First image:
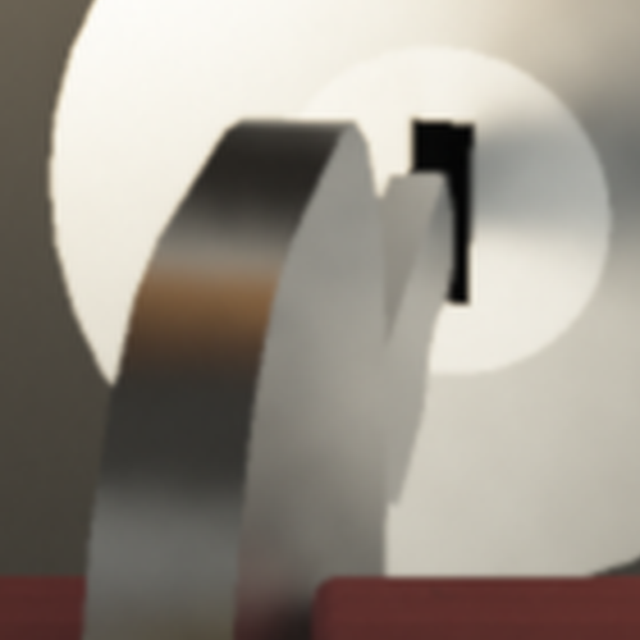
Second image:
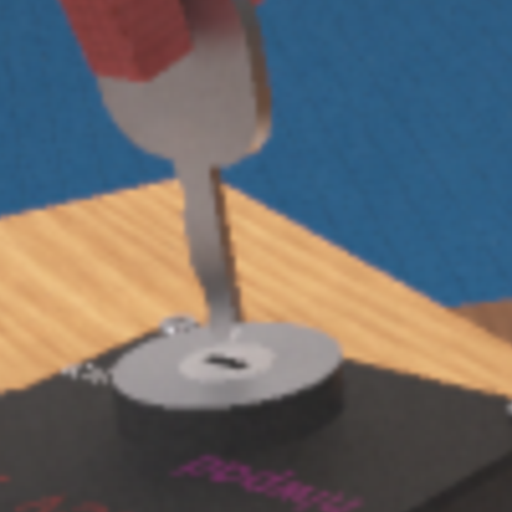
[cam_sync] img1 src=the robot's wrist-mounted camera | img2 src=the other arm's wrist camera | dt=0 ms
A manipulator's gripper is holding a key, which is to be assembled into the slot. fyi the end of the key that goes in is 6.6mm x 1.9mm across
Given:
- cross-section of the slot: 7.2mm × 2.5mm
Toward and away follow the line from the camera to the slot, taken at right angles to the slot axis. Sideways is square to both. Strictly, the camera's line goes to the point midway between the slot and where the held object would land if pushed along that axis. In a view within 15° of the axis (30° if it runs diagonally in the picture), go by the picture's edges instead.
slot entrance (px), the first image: (440, 211)
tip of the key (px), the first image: (425, 239)
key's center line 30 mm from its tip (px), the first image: (314, 574)
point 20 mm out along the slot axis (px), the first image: (324, 403)
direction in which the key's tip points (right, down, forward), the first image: [0.16, -0.21, 0.97]
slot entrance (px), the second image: (227, 362)
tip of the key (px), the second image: (224, 340)
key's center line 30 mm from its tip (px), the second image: (188, 126)
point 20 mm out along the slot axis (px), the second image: (212, 217)
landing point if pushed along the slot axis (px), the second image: (226, 362)
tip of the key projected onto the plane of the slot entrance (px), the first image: (440, 214)
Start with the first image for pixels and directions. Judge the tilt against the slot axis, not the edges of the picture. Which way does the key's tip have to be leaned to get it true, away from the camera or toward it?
Toward
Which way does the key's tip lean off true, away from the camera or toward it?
Away
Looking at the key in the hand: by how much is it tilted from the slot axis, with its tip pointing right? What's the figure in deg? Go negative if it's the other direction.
-4
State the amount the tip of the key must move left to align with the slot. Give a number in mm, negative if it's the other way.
0.1
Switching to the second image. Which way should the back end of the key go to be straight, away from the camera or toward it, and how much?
Away from the camera, 4 degrees.
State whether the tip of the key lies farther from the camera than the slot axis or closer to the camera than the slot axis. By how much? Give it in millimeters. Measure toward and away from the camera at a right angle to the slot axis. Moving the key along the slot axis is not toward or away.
0.0 mm
